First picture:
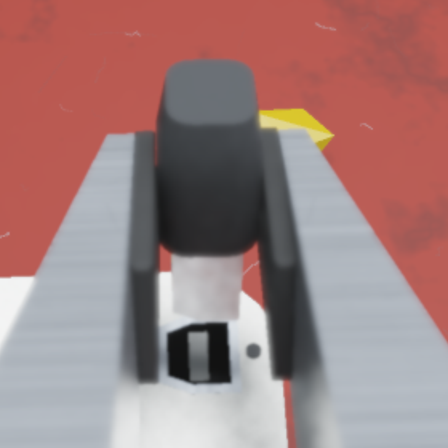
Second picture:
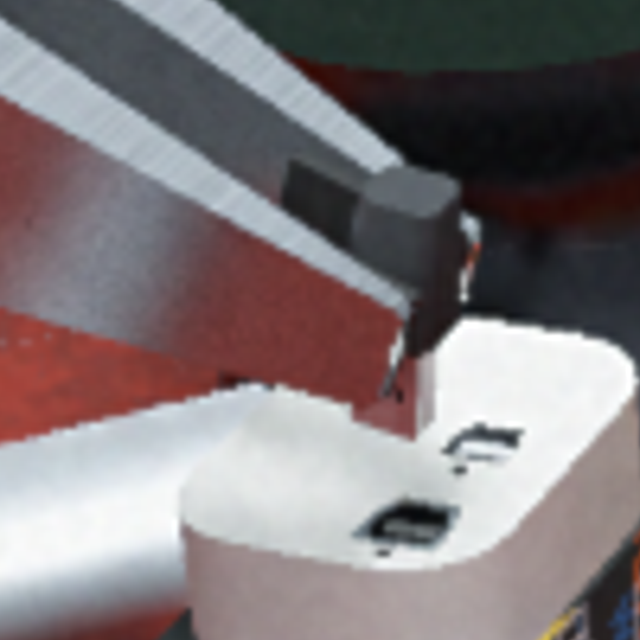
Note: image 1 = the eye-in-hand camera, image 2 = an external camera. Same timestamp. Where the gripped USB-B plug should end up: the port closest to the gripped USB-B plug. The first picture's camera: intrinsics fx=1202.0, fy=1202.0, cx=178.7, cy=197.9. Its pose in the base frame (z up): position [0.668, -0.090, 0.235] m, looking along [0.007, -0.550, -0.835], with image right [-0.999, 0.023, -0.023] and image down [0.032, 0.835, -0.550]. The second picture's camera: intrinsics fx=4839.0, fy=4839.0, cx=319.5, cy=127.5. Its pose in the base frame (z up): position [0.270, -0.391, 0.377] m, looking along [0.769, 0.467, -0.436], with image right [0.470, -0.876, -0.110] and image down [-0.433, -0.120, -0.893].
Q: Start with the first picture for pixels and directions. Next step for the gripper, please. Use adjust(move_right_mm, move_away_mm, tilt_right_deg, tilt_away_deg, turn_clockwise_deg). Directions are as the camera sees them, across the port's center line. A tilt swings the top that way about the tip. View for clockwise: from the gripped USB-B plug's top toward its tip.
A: adjust(-0.8, -0.4, -2, -11, 0)
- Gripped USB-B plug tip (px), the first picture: (204,293)
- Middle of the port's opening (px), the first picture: (198,353)
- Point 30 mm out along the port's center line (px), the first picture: (195,220)
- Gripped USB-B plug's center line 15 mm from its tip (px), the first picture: (207,199)
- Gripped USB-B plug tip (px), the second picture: (397,416)
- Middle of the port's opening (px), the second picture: (411,523)
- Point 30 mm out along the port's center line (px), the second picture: (383,285)
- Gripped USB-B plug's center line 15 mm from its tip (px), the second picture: (404,303)
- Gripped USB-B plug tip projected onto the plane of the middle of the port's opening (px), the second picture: (410,527)
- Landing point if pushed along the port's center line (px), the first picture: (205,350)
